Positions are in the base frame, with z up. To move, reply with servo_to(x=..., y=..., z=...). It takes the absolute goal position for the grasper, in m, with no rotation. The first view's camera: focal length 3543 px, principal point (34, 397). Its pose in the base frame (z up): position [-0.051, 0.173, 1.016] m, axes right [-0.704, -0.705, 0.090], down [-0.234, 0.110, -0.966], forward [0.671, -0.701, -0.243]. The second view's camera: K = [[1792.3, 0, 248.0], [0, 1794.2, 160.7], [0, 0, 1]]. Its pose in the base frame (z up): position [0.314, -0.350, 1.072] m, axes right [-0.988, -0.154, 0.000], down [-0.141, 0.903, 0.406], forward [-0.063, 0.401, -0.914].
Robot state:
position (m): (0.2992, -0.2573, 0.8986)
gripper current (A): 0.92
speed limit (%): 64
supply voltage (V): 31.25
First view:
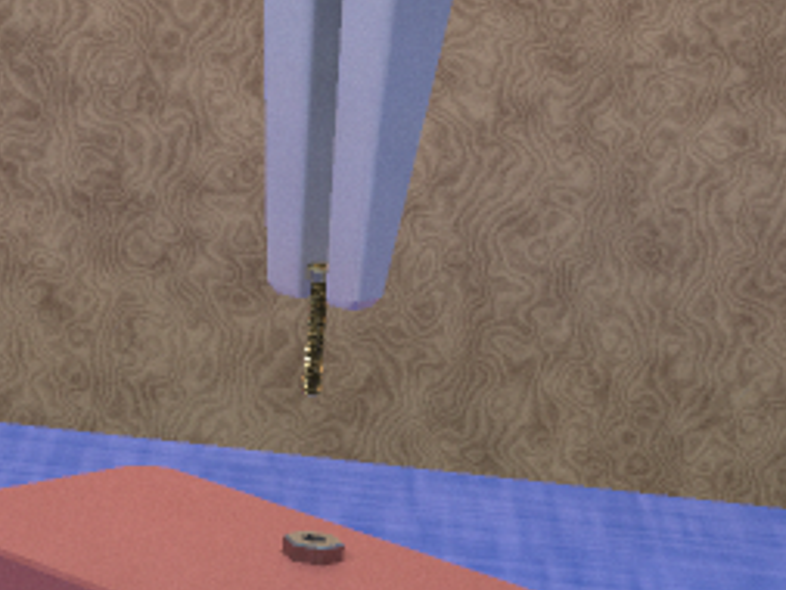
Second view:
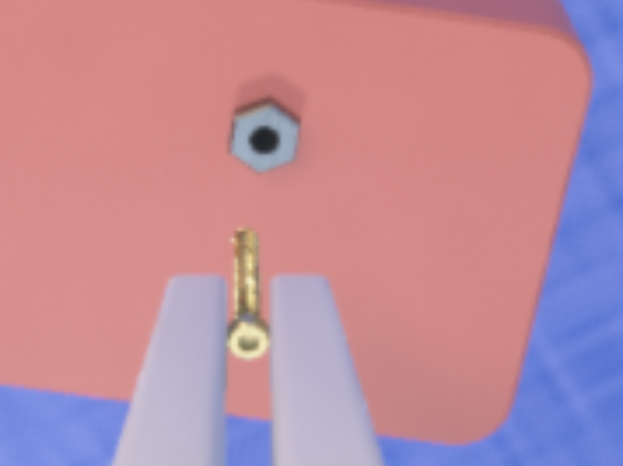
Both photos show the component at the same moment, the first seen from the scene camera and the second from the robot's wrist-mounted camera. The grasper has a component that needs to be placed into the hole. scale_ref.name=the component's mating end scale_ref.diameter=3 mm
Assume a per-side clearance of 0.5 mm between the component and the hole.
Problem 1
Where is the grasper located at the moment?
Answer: (0.2992, -0.2573, 0.8986)
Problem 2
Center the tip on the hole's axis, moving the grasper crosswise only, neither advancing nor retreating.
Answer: servo_to(x=0.2972, y=-0.2597, z=0.8986)
